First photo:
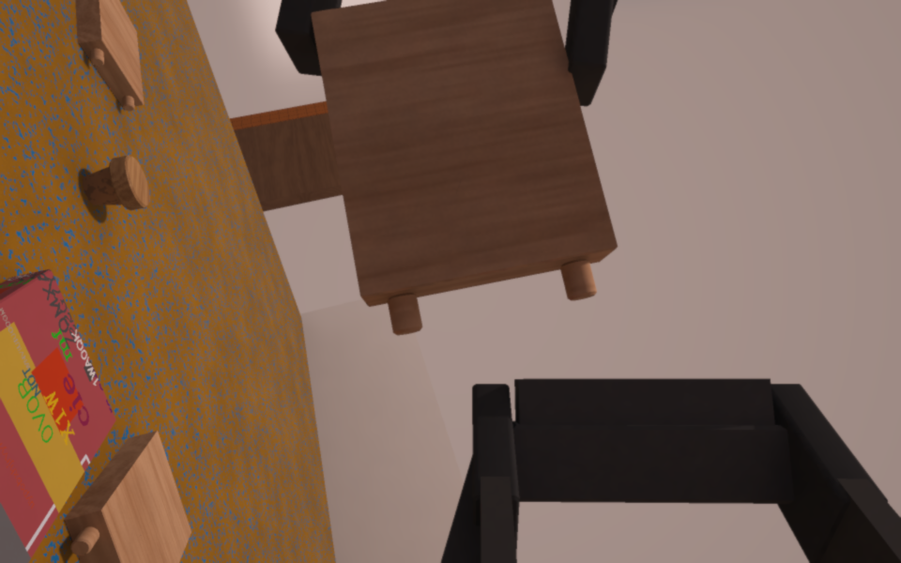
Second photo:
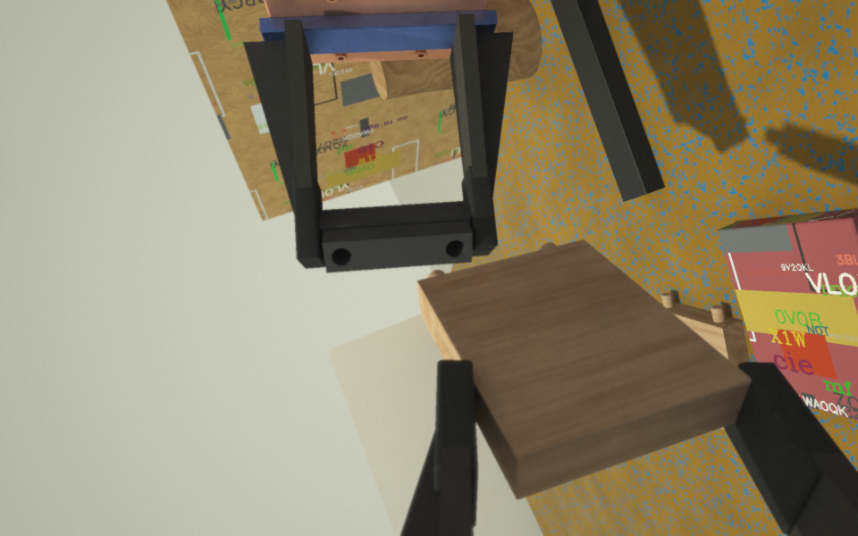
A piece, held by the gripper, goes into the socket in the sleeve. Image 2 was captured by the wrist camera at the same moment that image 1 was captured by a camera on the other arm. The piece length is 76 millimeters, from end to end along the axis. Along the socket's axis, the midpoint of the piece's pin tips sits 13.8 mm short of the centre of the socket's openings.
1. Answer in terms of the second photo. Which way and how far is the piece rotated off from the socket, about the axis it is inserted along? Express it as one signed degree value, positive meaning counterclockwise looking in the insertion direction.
+3.8°

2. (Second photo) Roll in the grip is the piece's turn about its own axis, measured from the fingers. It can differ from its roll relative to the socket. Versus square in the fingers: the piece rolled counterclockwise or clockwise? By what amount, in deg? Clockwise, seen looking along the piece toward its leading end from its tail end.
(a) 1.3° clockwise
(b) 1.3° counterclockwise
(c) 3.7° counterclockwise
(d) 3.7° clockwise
c

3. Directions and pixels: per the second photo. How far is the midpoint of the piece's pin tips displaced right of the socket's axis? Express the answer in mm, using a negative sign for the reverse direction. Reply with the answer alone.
29.2

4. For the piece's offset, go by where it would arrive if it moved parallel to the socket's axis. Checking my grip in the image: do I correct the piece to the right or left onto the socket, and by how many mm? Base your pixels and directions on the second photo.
Left, 29.2 mm

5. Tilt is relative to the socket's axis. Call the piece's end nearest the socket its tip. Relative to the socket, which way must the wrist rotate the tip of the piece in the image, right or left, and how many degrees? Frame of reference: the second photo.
Right, 11.2 degrees

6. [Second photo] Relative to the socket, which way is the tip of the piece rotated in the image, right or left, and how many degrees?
Left, 11.2 degrees
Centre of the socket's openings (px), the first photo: (635, 379)
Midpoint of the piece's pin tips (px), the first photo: (496, 315)
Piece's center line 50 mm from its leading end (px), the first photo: (451, 108)
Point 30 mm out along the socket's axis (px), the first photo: (627, 243)
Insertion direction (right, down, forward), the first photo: [0.00, 0.98, -0.18]
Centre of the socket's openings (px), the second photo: (399, 253)
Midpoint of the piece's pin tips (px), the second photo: (492, 263)
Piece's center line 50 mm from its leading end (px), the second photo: (572, 360)
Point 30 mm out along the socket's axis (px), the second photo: (405, 302)
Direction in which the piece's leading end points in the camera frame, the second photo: [-0.31, -0.49, 0.81]
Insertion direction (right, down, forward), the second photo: [-0.11, -0.52, 0.85]
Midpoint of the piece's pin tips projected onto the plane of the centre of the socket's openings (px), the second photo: (484, 243)
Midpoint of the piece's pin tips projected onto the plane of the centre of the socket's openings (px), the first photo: (497, 379)
